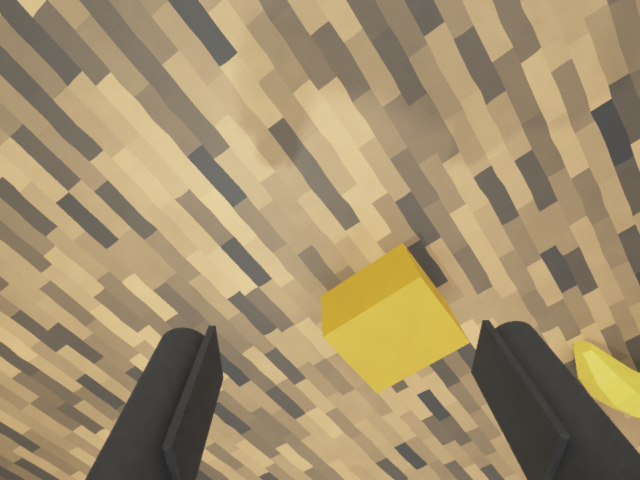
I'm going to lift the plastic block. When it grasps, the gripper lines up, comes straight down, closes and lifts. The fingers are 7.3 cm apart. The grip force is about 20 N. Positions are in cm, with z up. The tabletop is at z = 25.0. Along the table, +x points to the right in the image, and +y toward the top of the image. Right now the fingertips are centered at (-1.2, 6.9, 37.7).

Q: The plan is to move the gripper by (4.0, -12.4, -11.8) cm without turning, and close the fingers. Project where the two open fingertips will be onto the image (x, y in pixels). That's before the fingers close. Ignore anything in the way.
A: (332, 371) and (434, 369)

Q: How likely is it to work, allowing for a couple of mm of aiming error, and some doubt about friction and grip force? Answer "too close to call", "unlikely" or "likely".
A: unlikely

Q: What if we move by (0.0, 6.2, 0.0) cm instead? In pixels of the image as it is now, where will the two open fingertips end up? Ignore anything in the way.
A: (187, 127) and (525, 124)

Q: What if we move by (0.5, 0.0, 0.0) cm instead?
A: (238, 351) and (493, 346)

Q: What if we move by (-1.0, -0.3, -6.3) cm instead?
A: (227, 257) and (393, 254)

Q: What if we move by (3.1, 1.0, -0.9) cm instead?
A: (329, 302) and (571, 298)

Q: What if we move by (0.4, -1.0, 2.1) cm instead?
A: (223, 441) and (518, 433)

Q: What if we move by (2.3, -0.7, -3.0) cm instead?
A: (302, 309) and (500, 305)
